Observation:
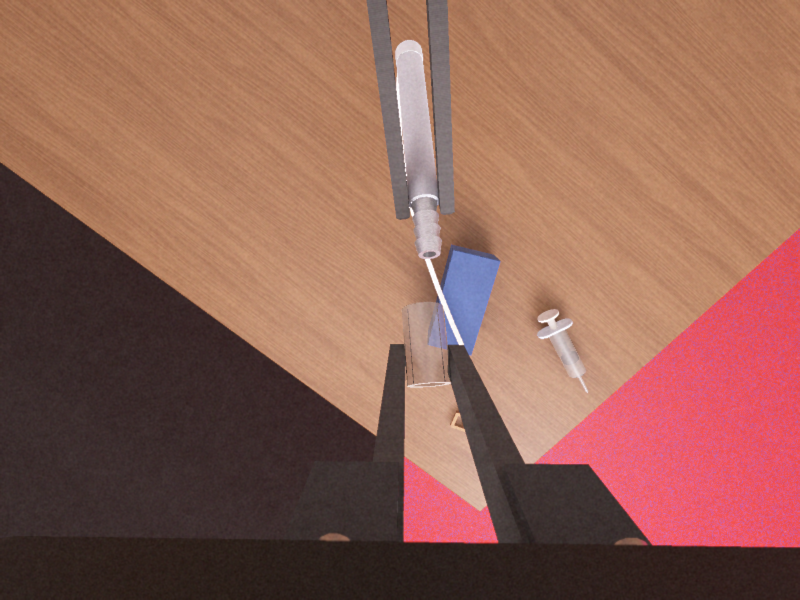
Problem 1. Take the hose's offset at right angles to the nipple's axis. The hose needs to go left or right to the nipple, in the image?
Right
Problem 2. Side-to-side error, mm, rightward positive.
-5 mm
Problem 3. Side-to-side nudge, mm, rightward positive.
5 mm
